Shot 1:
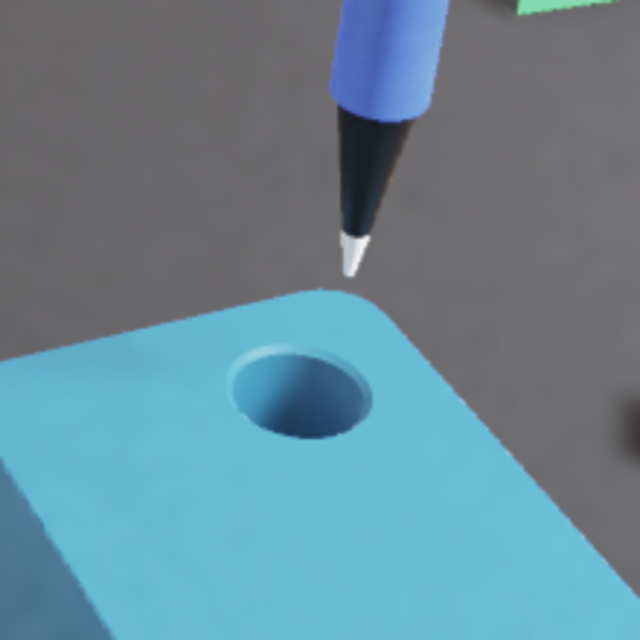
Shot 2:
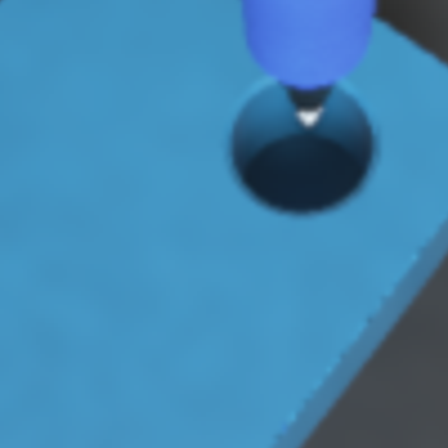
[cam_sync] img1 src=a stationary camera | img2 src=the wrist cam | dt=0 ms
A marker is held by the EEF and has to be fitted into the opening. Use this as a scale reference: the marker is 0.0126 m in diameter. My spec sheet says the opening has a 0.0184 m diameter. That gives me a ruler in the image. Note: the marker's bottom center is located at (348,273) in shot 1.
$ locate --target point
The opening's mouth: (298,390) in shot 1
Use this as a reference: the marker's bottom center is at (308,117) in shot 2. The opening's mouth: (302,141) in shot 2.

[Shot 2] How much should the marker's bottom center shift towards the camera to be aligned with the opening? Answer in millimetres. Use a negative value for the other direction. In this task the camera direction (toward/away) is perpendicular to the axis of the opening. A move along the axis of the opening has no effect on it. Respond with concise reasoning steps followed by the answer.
Shot 2: bottom at (308,117), opening at (302,141)
Shot 1: bottom at (348,273), opening at (298,390)
Let g be the gap along the axis, d the offset away from shot 2's camera, and s the offset to the right in shot 2
s ≈ 0.8 mm
In shot 2 it looks 2.7 mm out along the axis: 0.31 g + 0.95 d - 0.01 s = 2.7
In shot 1 it looks 16.3 mm out along the axis: 0.78 g + 0.18 d + 0.6 s = 16.3
Solving: g = 21.2 mm, d = -4.1 mm
Answer: -4.1

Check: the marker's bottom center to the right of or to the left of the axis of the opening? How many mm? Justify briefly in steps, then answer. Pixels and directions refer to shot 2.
Bottom at (308,117), opening at (302,141)
Gap along the axis ≈ 21.1 mm
Pushed straight in, it lands at (309,170)
Its miss has a component of 6.6 px to the right
Scale that way ≈ 7.87 px/mm
Offset = 6.6 / 7.87 = 0.8 mm
Answer: Right, 0.8 mm
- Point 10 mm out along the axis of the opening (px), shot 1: (308,332)
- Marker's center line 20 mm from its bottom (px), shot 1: (370,147)
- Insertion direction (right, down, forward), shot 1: [-0.07, 0.84, 0.53]
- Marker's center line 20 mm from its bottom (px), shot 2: (308,56)
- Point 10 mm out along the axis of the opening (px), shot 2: (301,116)
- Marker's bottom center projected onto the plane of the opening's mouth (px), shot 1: (327,397)

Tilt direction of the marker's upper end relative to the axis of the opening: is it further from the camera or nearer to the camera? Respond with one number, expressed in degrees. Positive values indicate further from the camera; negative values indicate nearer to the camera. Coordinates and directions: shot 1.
0
